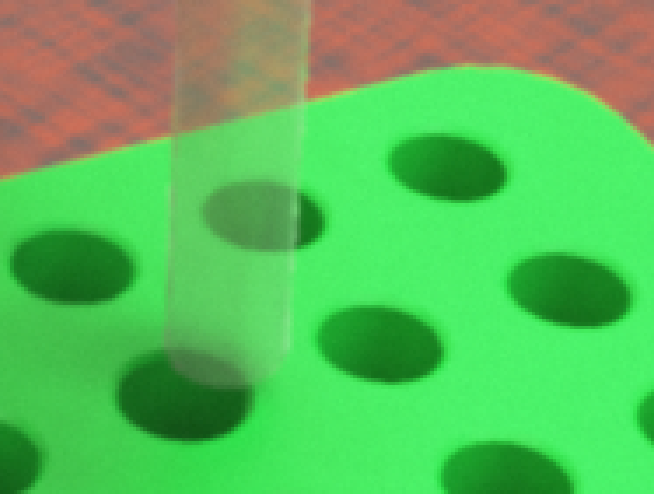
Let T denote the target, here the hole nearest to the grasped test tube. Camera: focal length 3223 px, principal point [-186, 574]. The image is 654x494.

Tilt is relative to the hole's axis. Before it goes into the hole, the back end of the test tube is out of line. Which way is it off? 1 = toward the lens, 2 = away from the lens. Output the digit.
2
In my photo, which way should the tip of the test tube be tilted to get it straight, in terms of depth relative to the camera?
Away from the camera
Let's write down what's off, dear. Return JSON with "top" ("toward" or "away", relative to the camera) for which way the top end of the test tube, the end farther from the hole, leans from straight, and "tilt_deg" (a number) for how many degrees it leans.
{"top": "away", "tilt_deg": 5.5}
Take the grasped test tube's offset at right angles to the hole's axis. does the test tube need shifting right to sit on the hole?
no
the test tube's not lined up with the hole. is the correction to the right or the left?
to the left
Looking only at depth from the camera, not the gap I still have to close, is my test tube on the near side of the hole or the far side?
It's on the far side.
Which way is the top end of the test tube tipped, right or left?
It's tipped left.
